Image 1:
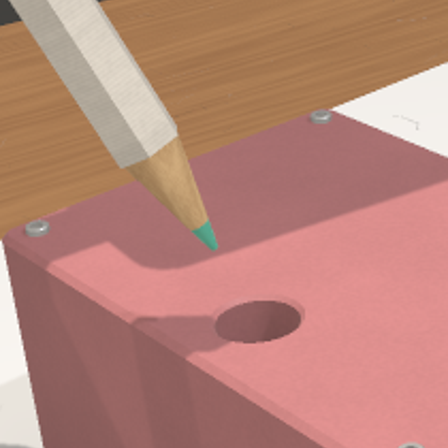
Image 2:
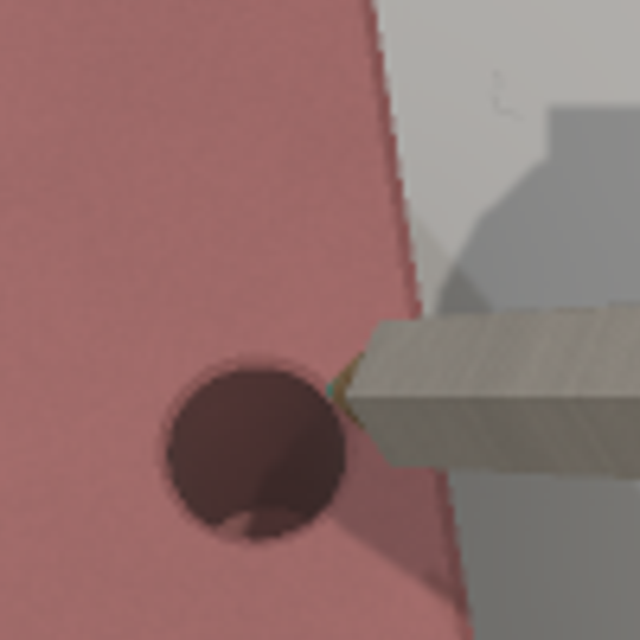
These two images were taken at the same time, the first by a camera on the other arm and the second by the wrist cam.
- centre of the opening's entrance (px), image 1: (257, 317)
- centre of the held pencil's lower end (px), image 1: (215, 248)
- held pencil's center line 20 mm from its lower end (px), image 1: (141, 135)
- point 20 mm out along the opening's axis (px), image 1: (244, 200)
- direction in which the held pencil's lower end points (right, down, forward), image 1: [0.48, 0.79, 0.39]
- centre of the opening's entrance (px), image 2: (256, 449)
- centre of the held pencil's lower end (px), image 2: (332, 390)
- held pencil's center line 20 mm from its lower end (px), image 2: (433, 390)
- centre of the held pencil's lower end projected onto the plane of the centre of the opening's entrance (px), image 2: (333, 447)
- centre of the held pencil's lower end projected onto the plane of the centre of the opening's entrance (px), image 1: (225, 330)
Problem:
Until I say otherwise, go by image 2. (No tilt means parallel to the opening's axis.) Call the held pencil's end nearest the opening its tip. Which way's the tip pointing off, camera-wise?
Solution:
Away from the camera.
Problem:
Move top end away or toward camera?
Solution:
away
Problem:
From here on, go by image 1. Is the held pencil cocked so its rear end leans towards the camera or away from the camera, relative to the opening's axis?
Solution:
away
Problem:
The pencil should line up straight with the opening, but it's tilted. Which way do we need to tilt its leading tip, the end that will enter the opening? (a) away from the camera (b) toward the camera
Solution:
a
